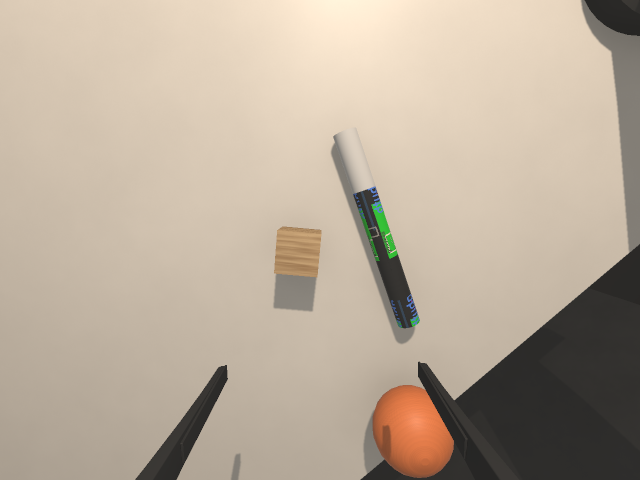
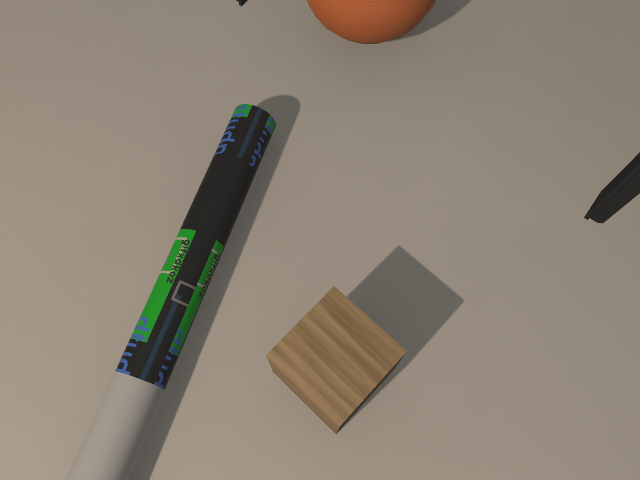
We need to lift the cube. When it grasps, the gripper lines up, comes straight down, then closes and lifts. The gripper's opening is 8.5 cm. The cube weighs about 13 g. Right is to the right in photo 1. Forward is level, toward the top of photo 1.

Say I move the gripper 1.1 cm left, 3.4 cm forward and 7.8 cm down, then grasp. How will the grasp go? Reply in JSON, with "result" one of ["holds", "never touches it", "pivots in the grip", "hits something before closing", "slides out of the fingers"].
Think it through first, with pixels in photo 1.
Open fingertips: (244, 262) and (367, 260)
Their height above the table: 1.2 cm
Way in: clear.
The fingers overlap it by 1.6 cm from their tips.
Width at the pads: 2.7 cm
Once gripped, the pads press on it head-on.
Weight: about 13 g
Center of mass: (299, 250), 0.8 cm horizontally from the middle of where it's gripped
The pads can hold that.
Answer: {"result": "holds"}

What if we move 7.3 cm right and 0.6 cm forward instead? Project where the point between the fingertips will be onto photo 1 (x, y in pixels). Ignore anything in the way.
(486, 357)

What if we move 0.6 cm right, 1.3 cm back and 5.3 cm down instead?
(330, 342)

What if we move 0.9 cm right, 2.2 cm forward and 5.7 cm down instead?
(336, 285)

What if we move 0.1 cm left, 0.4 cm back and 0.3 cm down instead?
(320, 374)
